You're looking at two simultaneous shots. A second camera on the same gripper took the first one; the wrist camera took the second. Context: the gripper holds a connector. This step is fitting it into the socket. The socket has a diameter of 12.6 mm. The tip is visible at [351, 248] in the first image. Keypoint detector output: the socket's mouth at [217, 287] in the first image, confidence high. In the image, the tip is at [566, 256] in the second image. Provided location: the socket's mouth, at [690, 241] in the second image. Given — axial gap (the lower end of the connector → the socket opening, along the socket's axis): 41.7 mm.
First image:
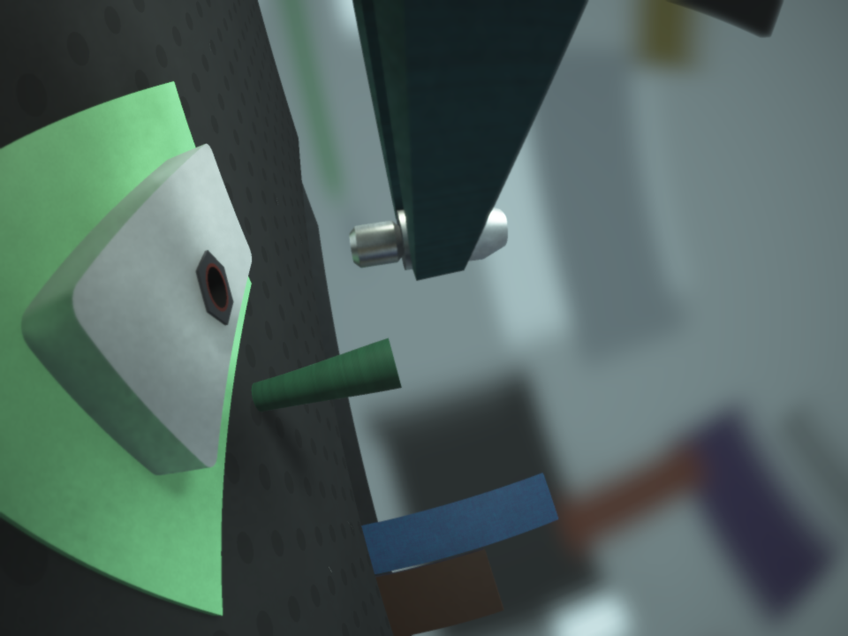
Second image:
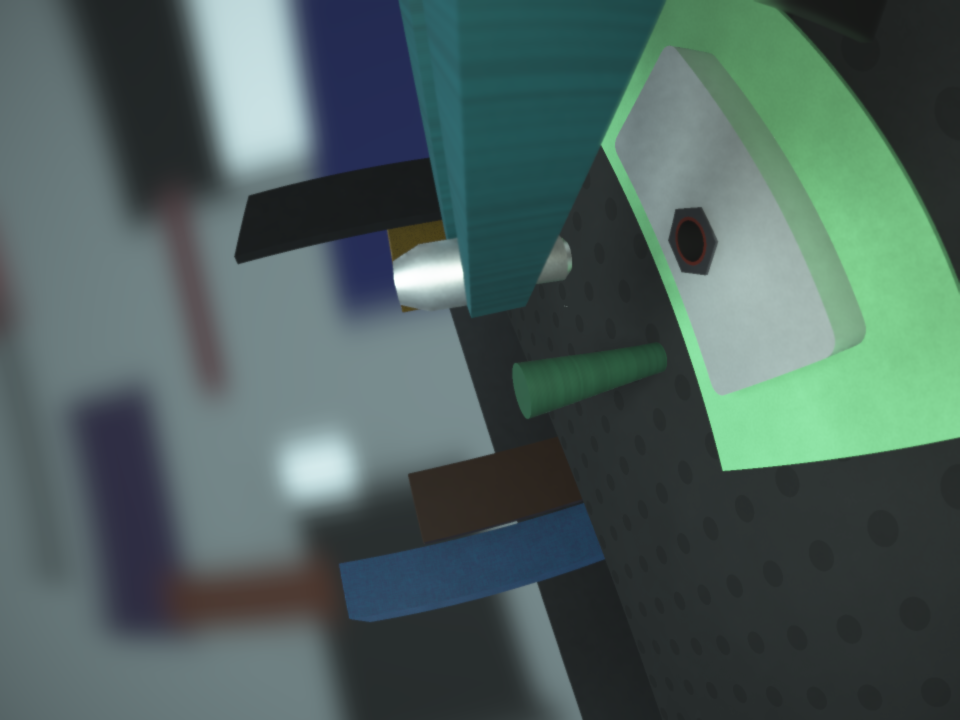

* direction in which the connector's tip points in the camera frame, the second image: [0.98, -0.17, 0.08]
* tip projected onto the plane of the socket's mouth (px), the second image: [690, 241]
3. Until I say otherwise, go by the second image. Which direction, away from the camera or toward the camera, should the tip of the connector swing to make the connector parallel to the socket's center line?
away
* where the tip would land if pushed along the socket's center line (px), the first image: [217, 287]
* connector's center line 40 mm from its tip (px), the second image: [411, 280]
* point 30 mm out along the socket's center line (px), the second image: [605, 251]
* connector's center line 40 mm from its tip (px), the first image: [489, 229]
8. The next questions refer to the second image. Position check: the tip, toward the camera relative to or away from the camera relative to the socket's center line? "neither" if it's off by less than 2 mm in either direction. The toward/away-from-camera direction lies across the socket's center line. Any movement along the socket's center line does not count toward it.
neither
